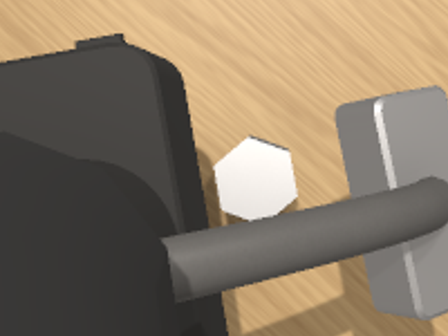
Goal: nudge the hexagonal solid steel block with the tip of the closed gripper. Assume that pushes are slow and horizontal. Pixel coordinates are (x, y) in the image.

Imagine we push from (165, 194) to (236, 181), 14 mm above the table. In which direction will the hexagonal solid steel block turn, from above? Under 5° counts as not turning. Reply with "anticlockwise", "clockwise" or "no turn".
no turn
